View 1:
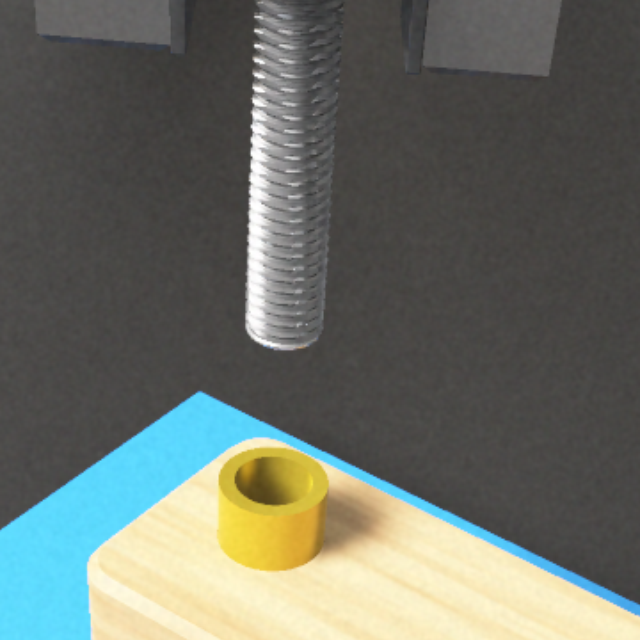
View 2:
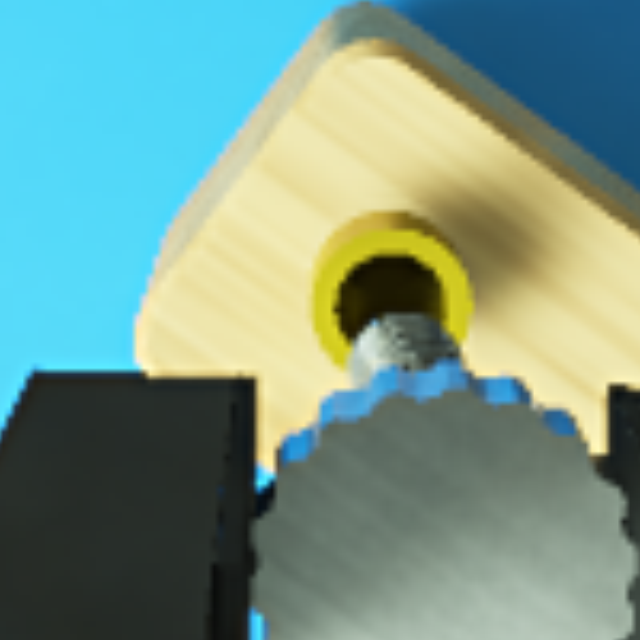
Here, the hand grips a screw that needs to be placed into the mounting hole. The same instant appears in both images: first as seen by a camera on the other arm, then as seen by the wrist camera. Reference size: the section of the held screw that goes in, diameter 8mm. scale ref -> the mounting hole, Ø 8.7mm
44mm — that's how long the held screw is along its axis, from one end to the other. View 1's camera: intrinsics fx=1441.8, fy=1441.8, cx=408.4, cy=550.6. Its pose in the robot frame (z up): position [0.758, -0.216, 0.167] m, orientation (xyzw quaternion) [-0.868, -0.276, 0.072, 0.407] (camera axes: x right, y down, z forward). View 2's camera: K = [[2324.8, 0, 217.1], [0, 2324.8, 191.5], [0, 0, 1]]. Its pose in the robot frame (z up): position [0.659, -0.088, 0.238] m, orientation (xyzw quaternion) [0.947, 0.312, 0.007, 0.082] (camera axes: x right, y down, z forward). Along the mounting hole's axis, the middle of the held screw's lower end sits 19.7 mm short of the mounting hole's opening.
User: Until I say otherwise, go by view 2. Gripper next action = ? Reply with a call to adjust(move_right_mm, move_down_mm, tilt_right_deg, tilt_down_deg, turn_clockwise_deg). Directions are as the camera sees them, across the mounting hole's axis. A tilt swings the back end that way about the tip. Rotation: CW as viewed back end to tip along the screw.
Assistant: adjust(-0.3, 0.1, 0, 0, 0)
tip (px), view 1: (283, 330)
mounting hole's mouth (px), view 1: (273, 480)
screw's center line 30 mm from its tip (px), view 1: (297, 43)
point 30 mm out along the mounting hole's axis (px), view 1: (285, 240)
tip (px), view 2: (406, 367)
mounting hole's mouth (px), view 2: (391, 308)
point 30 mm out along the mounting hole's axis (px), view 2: (408, 407)
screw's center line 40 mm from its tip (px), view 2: (438, 552)
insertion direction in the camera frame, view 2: [0.04, -0.16, 0.99]
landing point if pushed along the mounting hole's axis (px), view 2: (395, 306)
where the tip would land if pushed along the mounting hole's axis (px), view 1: (276, 480)
